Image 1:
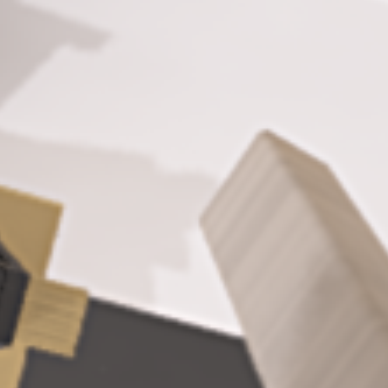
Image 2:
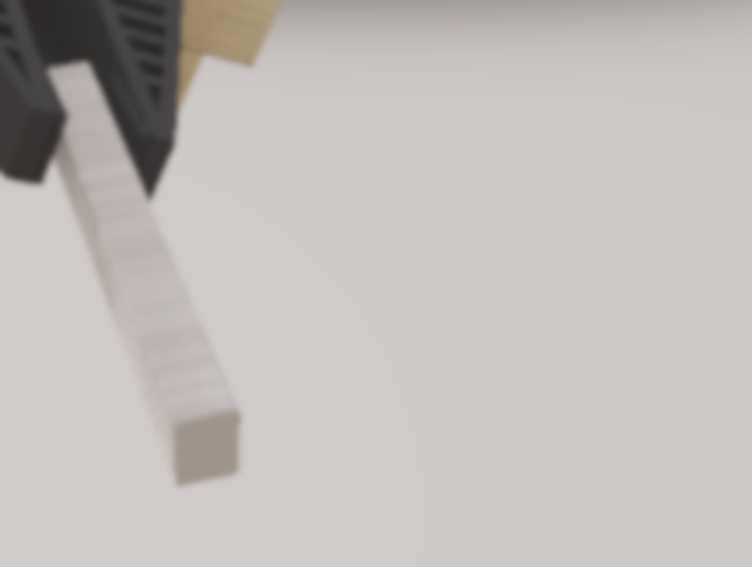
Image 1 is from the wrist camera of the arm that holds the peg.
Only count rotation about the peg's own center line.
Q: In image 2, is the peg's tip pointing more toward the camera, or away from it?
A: Toward
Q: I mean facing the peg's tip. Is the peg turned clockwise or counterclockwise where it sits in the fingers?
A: Counterclockwise
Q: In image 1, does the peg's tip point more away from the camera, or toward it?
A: Away
